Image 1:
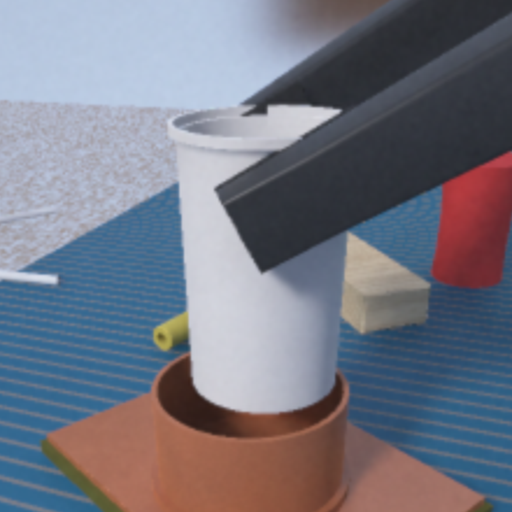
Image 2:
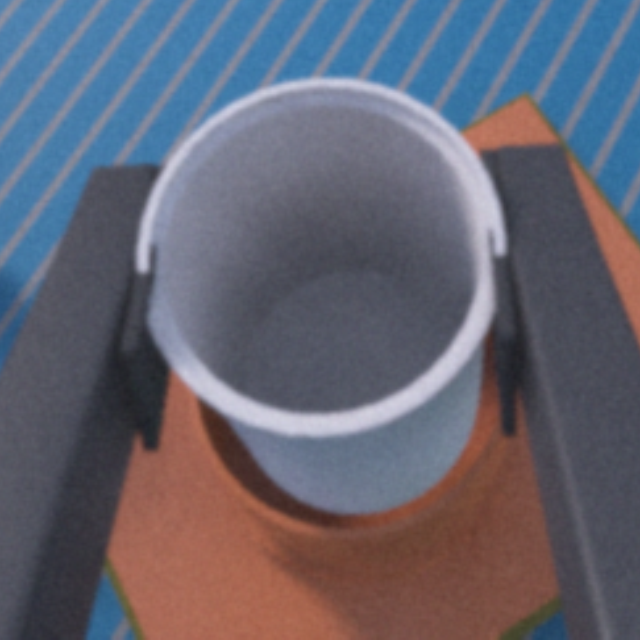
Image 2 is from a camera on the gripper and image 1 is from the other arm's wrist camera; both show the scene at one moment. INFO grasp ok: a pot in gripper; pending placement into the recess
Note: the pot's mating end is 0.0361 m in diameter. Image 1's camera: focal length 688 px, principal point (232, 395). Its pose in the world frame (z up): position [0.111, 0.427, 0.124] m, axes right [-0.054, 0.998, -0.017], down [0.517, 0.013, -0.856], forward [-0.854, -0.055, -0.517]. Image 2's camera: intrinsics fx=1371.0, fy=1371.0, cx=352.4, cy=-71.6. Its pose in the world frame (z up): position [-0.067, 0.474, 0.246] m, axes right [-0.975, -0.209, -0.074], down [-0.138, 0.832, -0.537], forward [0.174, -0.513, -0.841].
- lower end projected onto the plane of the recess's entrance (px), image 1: (263, 381)
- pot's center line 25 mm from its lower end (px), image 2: (344, 336)
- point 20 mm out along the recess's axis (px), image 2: (337, 323)
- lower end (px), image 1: (263, 375)
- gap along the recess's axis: 1.8 mm
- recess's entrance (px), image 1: (249, 385)
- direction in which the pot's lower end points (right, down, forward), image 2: [0.07, 0.54, 0.84]
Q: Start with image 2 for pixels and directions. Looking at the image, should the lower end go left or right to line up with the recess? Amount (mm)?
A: 0.4 mm left
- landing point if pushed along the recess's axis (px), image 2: (358, 387)
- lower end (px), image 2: (357, 384)
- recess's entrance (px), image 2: (348, 361)
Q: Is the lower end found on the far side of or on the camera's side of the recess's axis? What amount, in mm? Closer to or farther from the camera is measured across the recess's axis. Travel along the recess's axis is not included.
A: 4.0 mm to the camera's side
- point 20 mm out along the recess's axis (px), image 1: (249, 312)
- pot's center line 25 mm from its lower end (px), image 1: (264, 282)
